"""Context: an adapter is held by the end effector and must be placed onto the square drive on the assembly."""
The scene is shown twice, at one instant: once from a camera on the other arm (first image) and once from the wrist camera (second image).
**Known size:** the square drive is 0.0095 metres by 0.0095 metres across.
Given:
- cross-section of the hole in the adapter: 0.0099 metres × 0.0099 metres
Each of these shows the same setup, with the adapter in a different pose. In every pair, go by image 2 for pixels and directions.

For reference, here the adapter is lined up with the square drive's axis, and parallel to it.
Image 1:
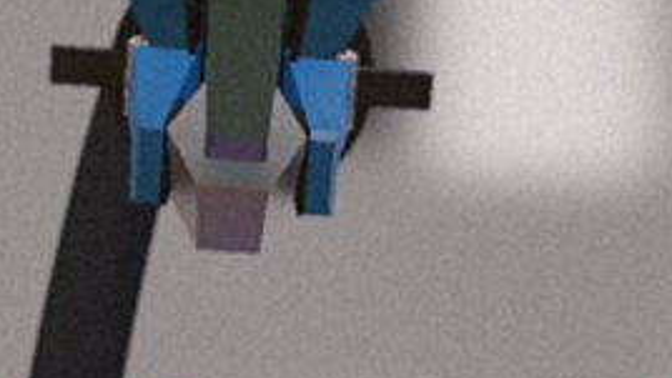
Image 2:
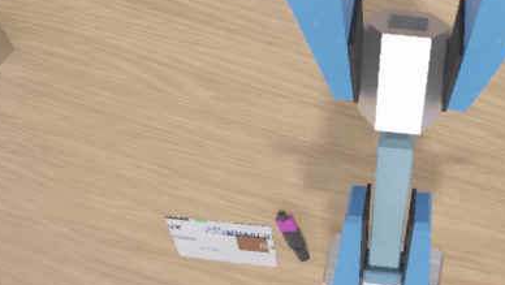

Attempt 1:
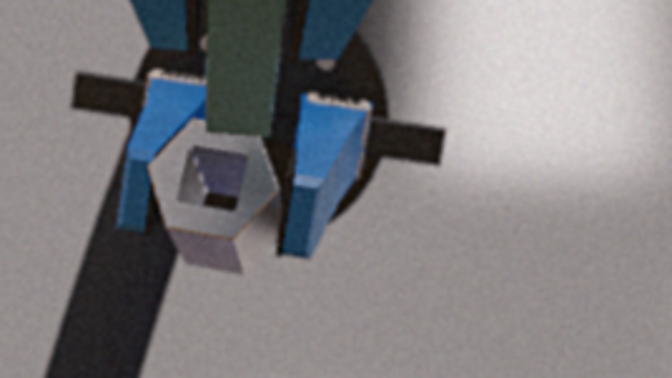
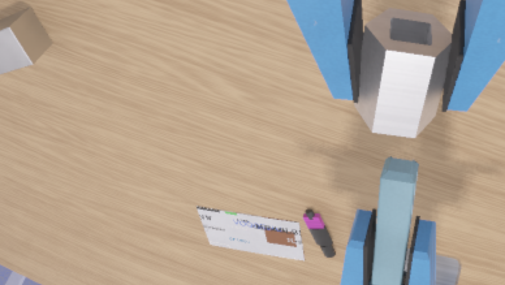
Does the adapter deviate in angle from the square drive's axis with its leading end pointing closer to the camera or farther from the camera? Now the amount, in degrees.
Farther, 9.7°

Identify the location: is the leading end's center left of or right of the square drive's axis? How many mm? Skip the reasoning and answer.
Left, 3.0 mm

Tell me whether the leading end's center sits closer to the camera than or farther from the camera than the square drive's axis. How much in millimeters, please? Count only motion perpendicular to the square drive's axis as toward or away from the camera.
Farther, 4.1 mm
